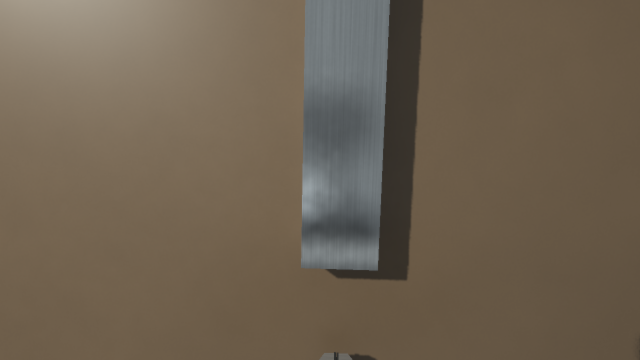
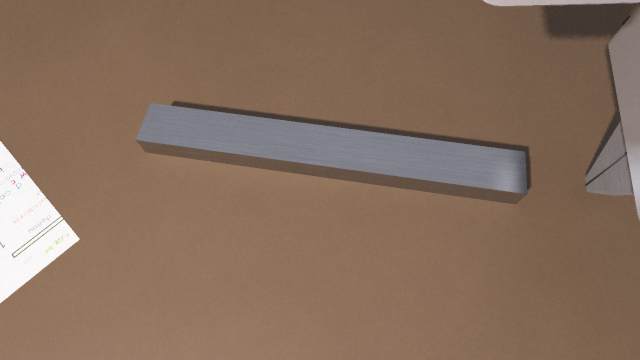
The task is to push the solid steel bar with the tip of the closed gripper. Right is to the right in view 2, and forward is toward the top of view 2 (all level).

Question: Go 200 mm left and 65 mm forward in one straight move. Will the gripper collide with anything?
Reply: Yes.
